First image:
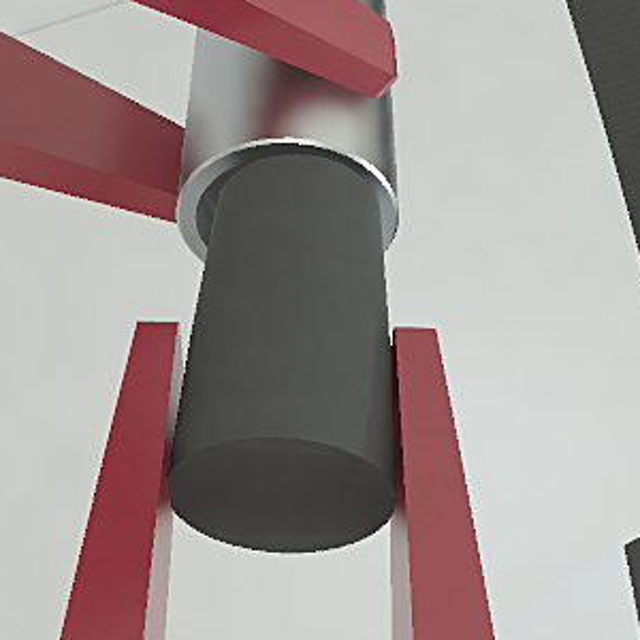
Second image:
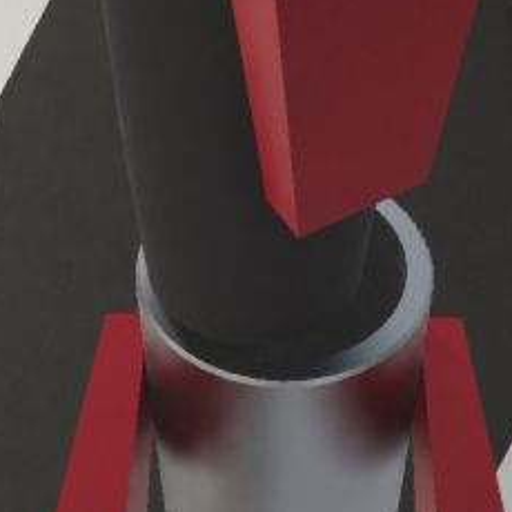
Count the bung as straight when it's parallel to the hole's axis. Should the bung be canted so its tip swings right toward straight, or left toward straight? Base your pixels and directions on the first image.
Left
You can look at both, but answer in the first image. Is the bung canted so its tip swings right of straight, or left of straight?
Right
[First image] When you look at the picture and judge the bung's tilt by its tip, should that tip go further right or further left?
The tip should go further left.
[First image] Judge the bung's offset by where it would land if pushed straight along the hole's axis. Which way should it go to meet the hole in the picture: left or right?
Left
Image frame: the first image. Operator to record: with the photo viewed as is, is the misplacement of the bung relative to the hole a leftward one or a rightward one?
Rightward
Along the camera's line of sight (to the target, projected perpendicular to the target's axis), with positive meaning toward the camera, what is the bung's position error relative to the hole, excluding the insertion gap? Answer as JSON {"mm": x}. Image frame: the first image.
{"mm": 2}
